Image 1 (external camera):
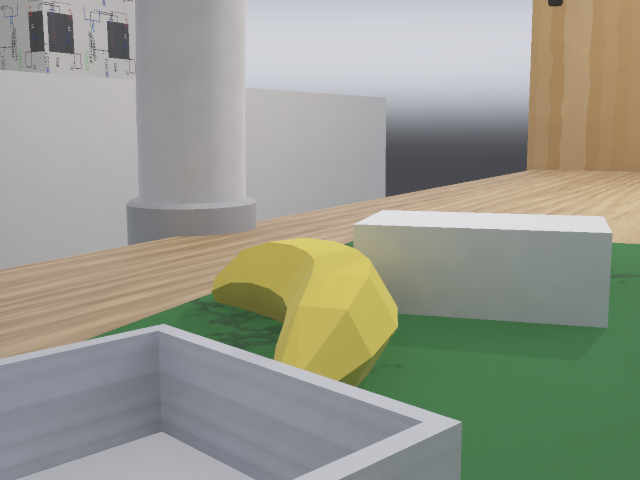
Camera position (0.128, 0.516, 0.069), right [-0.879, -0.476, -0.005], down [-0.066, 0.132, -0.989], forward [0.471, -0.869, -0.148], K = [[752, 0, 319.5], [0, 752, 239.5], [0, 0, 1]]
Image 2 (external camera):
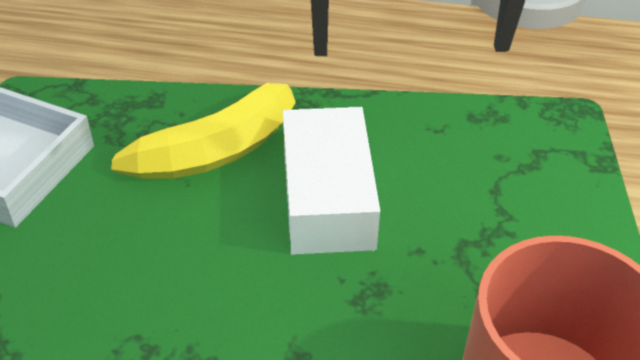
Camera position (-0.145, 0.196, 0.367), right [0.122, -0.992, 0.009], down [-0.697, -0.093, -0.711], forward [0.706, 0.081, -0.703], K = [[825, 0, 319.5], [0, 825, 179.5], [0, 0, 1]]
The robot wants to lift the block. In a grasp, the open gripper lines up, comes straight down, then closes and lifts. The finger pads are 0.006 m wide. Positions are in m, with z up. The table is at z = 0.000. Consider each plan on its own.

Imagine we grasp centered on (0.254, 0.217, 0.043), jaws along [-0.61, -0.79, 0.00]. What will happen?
The fingers miss it, and close on air.

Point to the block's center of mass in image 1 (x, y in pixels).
(481, 262)

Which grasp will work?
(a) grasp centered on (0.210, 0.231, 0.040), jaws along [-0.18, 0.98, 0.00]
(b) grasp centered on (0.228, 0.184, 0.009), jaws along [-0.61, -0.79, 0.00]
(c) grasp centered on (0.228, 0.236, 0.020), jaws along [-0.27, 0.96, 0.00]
(c)

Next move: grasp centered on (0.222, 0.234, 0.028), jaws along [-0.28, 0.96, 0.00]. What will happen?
It's held firmly, and lifts cleanly.
